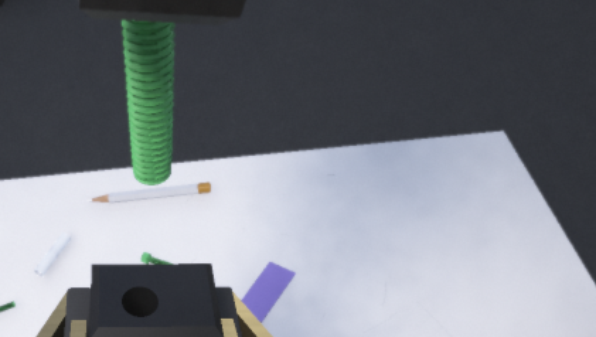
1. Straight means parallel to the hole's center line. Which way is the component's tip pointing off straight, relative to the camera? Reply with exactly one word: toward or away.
away
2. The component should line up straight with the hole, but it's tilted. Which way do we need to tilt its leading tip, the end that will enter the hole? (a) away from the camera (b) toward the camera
b
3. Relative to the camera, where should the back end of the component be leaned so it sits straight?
Away from the camera
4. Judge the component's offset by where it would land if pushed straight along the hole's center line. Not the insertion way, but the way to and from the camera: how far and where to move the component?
3.3 mm closer to the camera
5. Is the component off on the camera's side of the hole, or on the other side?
the other side
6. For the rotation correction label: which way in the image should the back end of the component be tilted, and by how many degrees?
Right, 5°
